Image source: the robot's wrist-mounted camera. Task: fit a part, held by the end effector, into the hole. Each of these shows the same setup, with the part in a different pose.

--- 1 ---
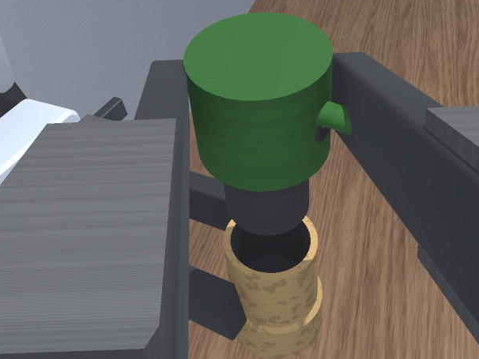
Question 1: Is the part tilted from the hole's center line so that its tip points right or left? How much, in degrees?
0°
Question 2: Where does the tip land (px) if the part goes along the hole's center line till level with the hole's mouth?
[270, 239]
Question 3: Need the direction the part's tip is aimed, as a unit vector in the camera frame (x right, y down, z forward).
[0.13, 0.76, 0.64]

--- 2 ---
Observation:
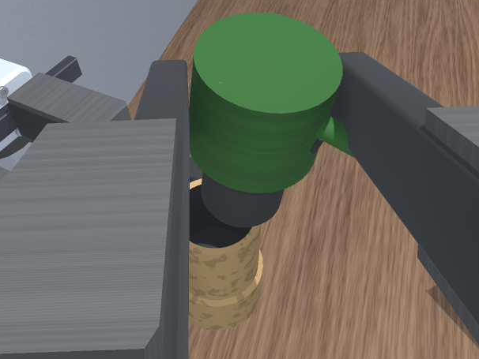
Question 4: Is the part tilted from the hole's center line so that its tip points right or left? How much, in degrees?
left, 6°
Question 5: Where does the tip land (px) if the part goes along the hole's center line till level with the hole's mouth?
[240, 213]
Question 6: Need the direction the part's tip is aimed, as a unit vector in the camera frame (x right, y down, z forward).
[-0.06, 0.69, 0.72]

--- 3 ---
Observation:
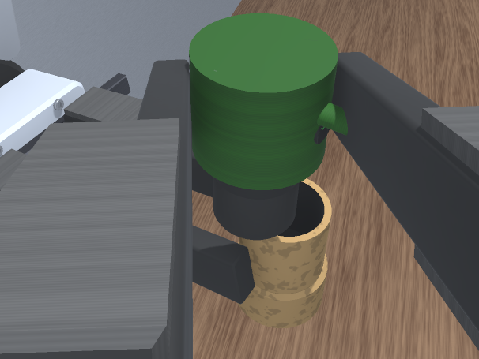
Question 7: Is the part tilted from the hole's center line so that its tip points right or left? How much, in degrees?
0°
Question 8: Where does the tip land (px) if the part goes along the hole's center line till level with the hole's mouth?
[252, 239]
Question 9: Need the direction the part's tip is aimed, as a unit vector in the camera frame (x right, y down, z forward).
[0.03, 0.80, 0.60]

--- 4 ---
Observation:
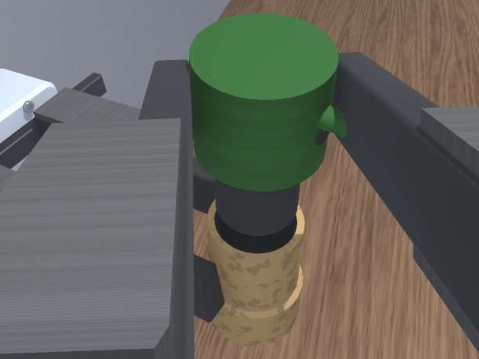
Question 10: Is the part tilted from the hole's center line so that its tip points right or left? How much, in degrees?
0°
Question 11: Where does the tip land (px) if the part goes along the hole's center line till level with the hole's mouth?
[255, 219]
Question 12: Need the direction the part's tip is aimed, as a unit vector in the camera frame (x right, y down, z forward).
[0.04, 0.76, 0.65]

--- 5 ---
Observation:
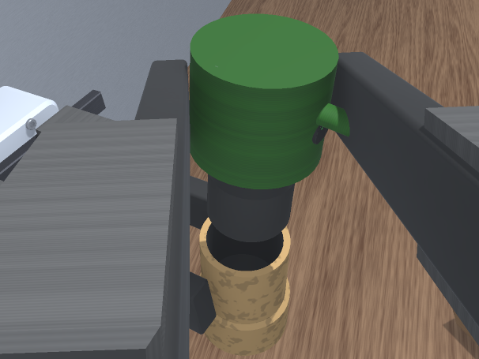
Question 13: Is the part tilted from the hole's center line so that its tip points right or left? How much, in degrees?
left, 3°
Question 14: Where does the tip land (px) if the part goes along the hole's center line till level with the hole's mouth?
[246, 258]
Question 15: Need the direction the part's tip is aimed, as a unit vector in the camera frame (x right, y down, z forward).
[-0.01, 0.82, 0.58]

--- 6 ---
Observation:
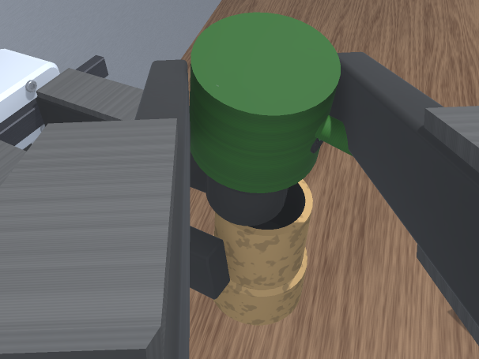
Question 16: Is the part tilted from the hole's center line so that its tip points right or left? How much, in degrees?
left, 3°
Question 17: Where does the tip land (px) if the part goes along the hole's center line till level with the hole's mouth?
[245, 196]
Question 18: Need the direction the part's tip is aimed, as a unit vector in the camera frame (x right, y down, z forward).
[-0.02, 0.68, 0.74]

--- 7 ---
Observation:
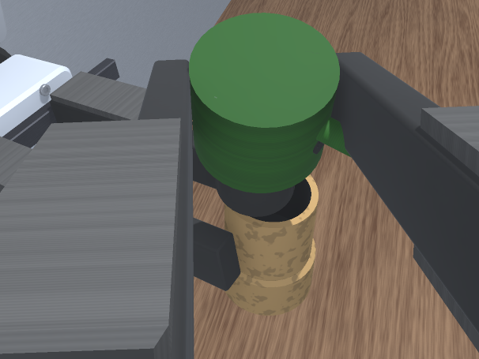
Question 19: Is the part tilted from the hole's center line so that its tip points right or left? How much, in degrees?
left, 1°
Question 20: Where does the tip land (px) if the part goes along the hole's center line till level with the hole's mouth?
[254, 195]
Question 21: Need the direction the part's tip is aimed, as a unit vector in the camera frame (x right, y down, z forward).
[0.05, 0.60, 0.80]

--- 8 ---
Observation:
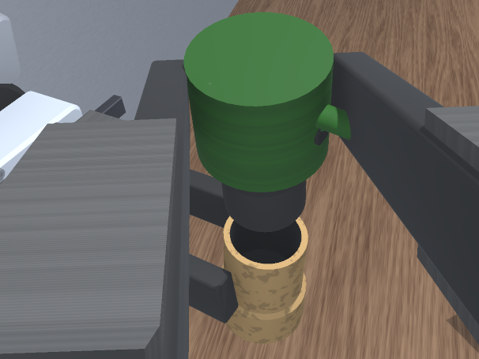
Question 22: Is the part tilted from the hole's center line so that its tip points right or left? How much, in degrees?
right, 4°
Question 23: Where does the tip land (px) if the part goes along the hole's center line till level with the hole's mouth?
[260, 267]
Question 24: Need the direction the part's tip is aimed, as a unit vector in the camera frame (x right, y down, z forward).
[0.11, 0.73, 0.68]
